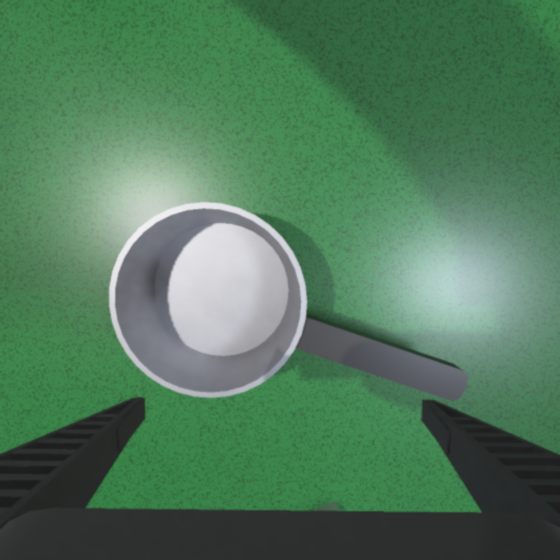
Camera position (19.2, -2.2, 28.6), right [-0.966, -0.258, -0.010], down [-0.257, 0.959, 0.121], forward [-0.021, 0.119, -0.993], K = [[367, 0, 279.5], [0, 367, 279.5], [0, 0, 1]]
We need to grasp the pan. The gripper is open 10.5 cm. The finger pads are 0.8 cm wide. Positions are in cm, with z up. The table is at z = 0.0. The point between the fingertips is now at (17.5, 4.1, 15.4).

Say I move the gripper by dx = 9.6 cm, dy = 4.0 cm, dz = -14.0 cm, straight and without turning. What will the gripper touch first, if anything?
Nothing

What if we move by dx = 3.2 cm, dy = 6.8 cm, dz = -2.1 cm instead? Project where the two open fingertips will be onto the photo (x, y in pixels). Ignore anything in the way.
(63, 504) and (292, 506)

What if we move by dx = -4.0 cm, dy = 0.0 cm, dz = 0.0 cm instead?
(245, 433) and (520, 435)

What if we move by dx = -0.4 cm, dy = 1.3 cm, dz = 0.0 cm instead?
(149, 441) and (422, 443)

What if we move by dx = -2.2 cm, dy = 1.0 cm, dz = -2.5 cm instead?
(208, 415) and (441, 417)

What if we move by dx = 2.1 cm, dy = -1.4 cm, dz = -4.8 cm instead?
(146, 328) and (354, 329)

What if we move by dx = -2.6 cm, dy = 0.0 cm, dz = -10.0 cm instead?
(241, 346) and (403, 347)

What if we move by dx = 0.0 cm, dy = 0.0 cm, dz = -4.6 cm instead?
(179, 365) and (387, 366)

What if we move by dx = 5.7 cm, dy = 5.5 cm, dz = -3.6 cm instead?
(37, 447) and (249, 449)
